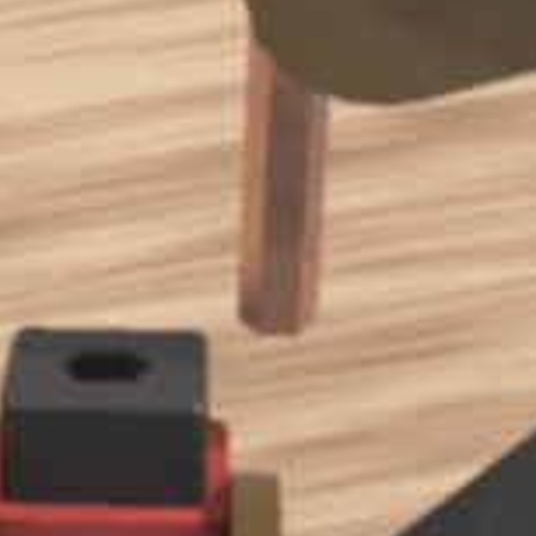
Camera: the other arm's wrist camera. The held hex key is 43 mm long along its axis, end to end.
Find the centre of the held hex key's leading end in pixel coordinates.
(276, 324)

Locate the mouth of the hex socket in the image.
(106, 362)

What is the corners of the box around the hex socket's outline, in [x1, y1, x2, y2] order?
[63, 346, 150, 380]

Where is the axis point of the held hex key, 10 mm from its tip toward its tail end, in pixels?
(284, 164)

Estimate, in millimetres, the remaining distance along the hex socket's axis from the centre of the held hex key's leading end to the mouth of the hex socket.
2.7 mm

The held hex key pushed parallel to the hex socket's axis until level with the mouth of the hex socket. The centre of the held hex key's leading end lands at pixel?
(274, 366)

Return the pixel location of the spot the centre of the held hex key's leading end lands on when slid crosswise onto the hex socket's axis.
(107, 321)

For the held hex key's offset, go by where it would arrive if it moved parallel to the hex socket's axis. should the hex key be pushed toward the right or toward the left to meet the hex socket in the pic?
toward the left

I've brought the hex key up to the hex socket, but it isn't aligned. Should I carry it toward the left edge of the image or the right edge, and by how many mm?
The left edge, 9.9 mm

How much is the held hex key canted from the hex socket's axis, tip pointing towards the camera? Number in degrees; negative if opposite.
-1
